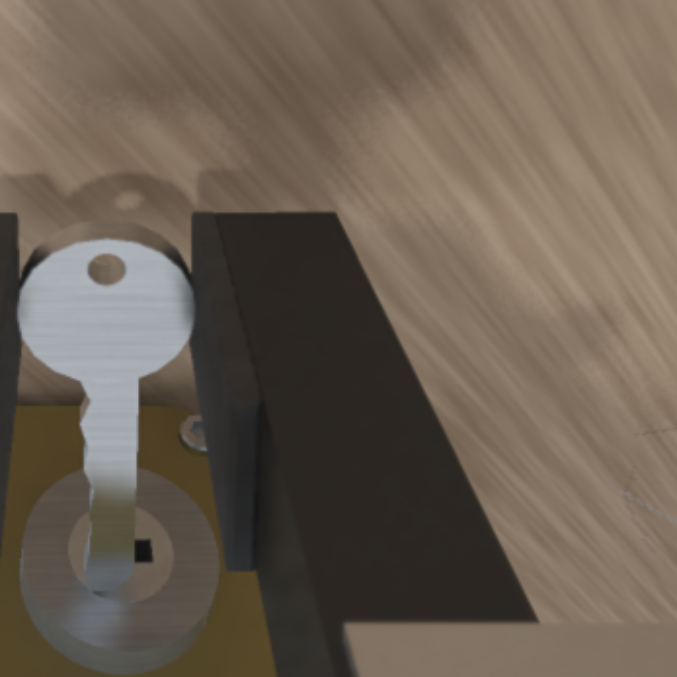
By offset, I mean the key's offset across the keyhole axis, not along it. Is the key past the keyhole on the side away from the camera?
No
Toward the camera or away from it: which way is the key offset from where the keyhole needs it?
Toward
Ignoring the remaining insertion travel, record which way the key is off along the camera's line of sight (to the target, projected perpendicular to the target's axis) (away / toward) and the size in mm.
Toward, 4.7 mm
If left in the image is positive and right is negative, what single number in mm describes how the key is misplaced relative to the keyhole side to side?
+1.5 mm
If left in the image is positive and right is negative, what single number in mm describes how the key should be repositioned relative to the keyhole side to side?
-1.5 mm
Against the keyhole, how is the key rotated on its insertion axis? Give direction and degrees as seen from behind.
Clockwise 4°
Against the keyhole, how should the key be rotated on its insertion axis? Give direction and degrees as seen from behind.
Anticlockwise 4°
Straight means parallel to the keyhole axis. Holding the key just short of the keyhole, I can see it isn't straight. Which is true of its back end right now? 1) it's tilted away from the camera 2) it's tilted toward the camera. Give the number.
1
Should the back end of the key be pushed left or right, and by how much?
Right, 7°
